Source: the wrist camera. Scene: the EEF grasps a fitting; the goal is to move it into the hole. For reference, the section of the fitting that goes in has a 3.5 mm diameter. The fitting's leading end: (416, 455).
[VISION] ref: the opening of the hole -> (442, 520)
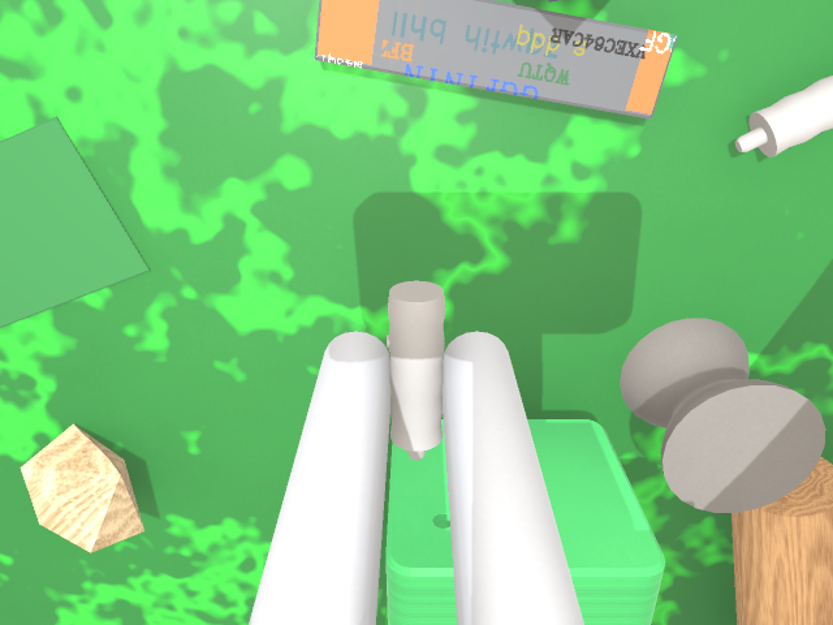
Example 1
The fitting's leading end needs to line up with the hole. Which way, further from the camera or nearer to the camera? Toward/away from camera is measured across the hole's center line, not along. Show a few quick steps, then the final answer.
Tip at (416, 455), hole at (442, 520)
Gap along the axis ≈ 11.8 mm
Pushed straight in, it lands at (416, 502)
Its miss has a component of 17.3 px further from the camera
Scale that way ≈ 3.63 px/mm
Offset = 17.3 / 3.63 = 4.8 mm
=> Nearer
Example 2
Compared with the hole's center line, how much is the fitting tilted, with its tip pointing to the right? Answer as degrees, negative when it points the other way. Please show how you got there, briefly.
Tip at (416, 455)
30 mm back along its center line: (416, 316)
If it were straight, that would be at (416, 316)
The difference has a component of 0.0 px to the right
At about 5.77 px/mm, that's 0.0 / 5.77 = 0.0 mm
Its tail end leans asin(0.0 / 30) = 0° that way
=> 0
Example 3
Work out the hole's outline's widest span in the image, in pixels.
20 px
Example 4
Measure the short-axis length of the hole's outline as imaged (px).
15 px
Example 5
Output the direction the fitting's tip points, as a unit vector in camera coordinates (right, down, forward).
[0.00, 0.90, 0.43]
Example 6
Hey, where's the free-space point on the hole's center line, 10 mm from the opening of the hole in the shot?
(443, 480)
